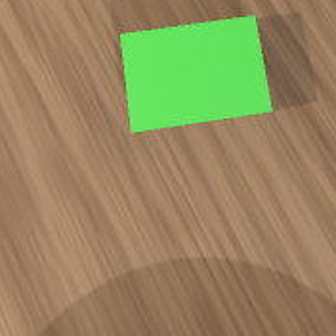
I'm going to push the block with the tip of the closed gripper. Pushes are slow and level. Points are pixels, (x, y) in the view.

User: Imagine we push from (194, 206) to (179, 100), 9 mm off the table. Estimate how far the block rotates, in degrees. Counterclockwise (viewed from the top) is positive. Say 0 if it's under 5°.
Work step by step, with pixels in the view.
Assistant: In the view, it goes mostly up.
The center of mass is at (194, 74).
The push's line passes left of the center of mass.
Pushing up, left of the center of mass, turns it clockwise.
Answer: -21
